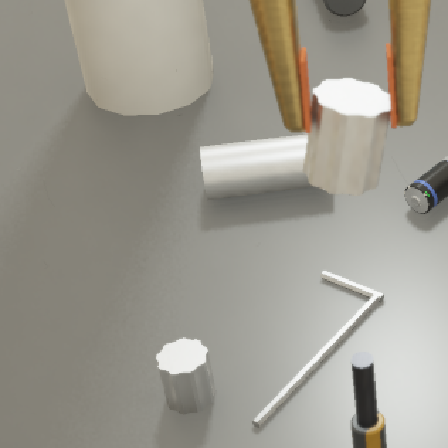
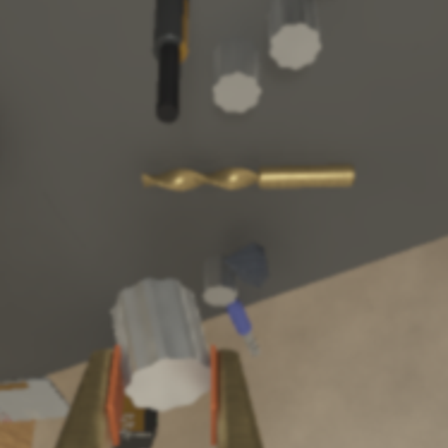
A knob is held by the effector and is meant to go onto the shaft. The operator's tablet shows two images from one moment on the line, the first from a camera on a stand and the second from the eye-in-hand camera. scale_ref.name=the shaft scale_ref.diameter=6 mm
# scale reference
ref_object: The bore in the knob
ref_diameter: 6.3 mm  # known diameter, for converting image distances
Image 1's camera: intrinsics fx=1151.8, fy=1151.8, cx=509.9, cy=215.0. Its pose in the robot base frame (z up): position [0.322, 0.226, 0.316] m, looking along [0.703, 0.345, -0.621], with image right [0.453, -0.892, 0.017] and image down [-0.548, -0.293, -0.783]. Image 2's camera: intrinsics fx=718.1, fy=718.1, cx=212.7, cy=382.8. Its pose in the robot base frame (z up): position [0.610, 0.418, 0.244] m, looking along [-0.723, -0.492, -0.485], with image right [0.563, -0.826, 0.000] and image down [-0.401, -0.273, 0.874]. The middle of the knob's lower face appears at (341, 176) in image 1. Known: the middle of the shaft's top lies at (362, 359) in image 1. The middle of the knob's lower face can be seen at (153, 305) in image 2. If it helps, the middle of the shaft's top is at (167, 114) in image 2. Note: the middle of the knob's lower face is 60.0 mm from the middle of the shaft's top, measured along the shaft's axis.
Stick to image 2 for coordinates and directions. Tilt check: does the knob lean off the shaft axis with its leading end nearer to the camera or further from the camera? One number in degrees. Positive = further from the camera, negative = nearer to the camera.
+7
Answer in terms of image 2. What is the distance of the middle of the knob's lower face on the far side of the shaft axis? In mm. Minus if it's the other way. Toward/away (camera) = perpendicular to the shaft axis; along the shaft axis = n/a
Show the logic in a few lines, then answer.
Image 2: leading end at (153, 305), shaft at (167, 114)
Image 1: leading end at (341, 176), shaft at (362, 359)
Let g be the gap along the axis, d the offset away from image 2's camera, and s the offset to the right in image 2
s ≈ -1.2 mm
In image 2 it looks 38.5 mm out along the axis: 0.65 g + 0.76 d = 38.5
In image 1 it looks 42.8 mm out along the axis: 0.7 g - 0.7 d - 0.09 s = 42.8
Solving: g = 60.2 mm, d = -0.8 mm
=> -0.8
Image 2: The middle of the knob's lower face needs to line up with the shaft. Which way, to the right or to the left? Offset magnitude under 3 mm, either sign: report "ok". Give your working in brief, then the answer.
Leading end at (153, 305), shaft at (167, 114)
Gap along the axis ≈ 60.0 mm
Pushed straight on, it lands at (162, 111)
Its miss has a component of 4.6 px to the left
Scale that way ≈ 3.94 px/mm
Offset = 4.6 / 3.94 = 1.2 mm
=> ok
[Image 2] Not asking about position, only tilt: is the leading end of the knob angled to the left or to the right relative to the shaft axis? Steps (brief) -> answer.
Leading end at (153, 305)
20 mm back along its center line: (169, 381)
If it were straight, that would be at (149, 387)
The difference has a component of 19.6 px to the right
At about 5.03 px/mm, that's 19.6 / 5.03 = 3.9 mm
Its back end leans asin(3.9 / 20) = 11° that way, so its leading end points to the left
=> left
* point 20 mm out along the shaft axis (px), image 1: (357, 304)
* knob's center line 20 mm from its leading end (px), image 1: (353, 100)
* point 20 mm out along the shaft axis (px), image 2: (164, 171)
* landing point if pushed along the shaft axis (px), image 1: (358, 357)
